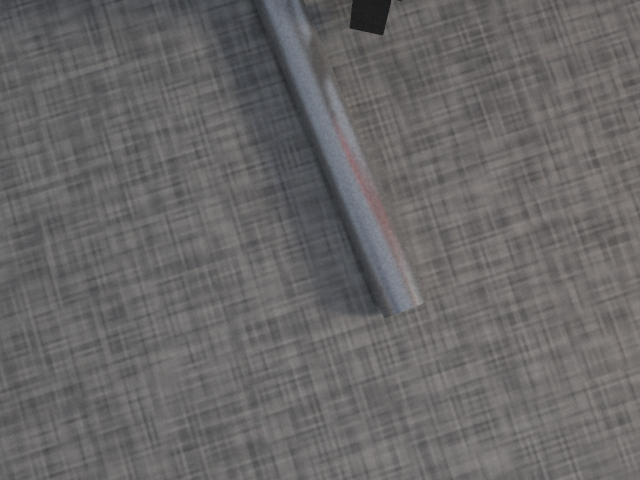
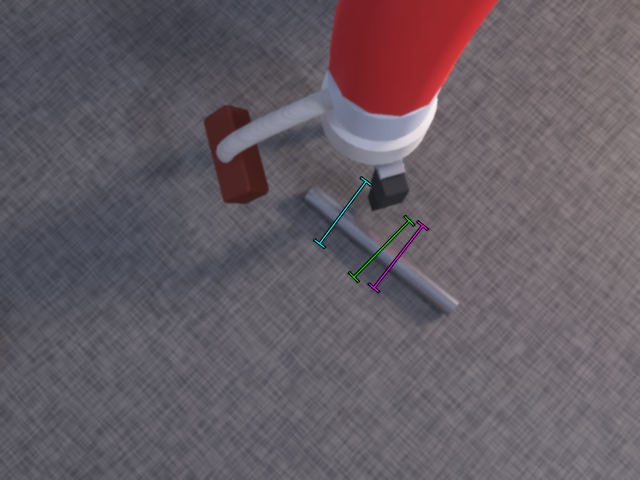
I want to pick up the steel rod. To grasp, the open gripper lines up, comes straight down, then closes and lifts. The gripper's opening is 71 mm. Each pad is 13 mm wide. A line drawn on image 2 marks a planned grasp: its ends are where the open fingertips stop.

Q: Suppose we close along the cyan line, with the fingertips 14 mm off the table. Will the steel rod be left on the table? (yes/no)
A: yes
